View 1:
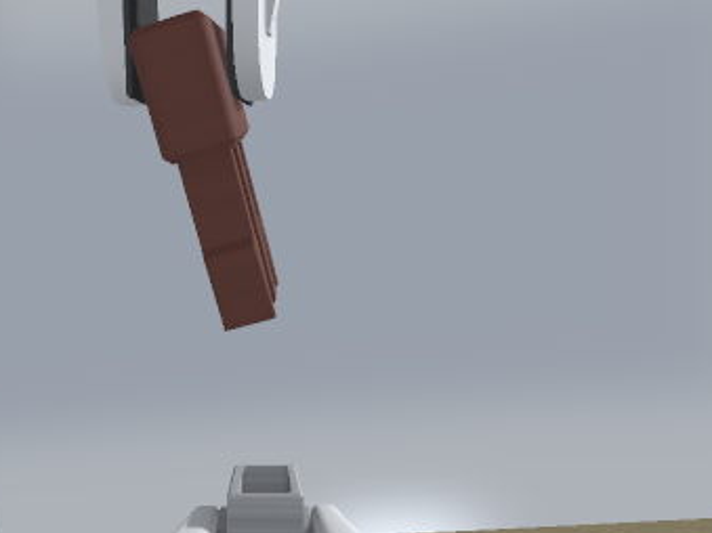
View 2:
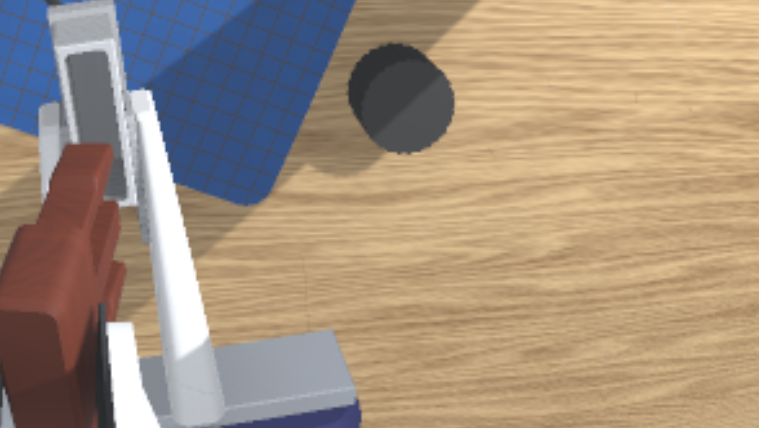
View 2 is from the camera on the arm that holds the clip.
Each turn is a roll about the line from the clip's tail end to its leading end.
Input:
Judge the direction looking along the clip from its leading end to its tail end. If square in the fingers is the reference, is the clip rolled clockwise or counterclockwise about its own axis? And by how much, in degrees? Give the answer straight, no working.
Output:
8° clockwise
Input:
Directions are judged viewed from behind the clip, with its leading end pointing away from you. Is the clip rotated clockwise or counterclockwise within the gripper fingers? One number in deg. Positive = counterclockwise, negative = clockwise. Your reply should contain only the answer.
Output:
+8
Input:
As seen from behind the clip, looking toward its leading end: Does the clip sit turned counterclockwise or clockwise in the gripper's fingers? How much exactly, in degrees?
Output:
8° counterclockwise
